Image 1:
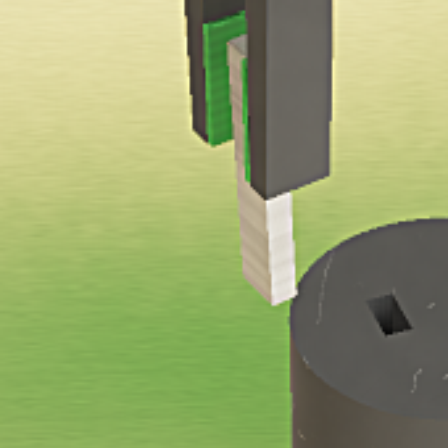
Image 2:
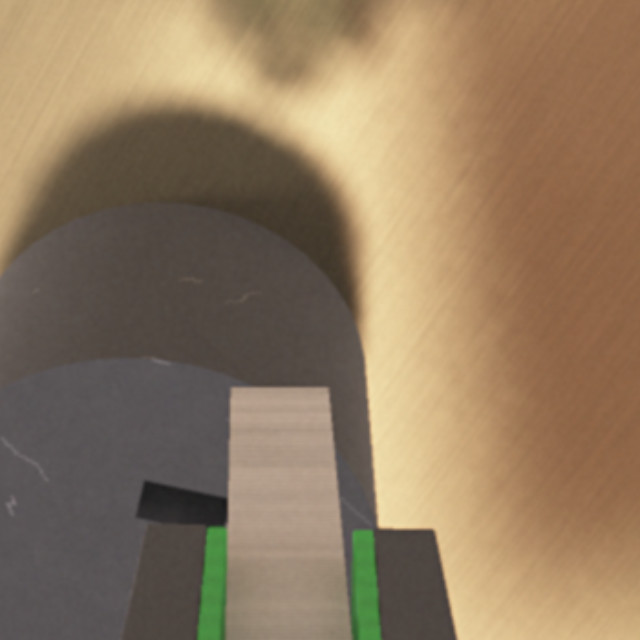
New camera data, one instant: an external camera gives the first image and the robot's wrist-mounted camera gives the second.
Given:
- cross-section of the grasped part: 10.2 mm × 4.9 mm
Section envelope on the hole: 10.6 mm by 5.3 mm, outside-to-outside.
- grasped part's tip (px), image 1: x=269, y=288
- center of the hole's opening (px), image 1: x=388, y=314
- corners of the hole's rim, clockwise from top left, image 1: x=365, y=300, x=392, y=293, x=412, y=329, x=385, y=335
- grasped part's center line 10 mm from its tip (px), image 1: x=266, y=243
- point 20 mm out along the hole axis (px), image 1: x=389, y=227
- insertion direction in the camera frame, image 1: [-0.02, 0.83, 0.56]
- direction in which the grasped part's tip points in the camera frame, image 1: [0.01, 0.84, 0.54]
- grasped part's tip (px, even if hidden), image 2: x=279, y=405
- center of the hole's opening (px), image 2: x=184, y=508
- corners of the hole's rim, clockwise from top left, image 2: x=144, y=480, x=234, y=499, x=224, y=536, x=134, y=517
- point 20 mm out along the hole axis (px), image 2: x=170, y=628
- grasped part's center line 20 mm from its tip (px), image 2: x=283, y=519
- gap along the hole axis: 7.1 mm
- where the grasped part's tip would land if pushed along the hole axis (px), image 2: x=280, y=369
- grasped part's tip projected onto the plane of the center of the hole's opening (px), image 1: x=270, y=318
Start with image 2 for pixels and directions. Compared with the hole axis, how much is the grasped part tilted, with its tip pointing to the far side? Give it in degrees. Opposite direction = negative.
1
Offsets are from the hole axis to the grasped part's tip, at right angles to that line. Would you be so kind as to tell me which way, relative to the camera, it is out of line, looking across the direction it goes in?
Toward the camera
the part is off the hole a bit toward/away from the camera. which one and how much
toward, 19.2 mm
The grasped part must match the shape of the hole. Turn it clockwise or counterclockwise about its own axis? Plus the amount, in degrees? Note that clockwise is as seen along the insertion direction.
13 degrees clockwise
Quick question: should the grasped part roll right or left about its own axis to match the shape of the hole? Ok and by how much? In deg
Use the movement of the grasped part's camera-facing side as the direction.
13 degrees right
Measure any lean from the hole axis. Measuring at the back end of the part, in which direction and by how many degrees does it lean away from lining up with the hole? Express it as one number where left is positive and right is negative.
-2°
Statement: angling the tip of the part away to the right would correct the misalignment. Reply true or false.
true
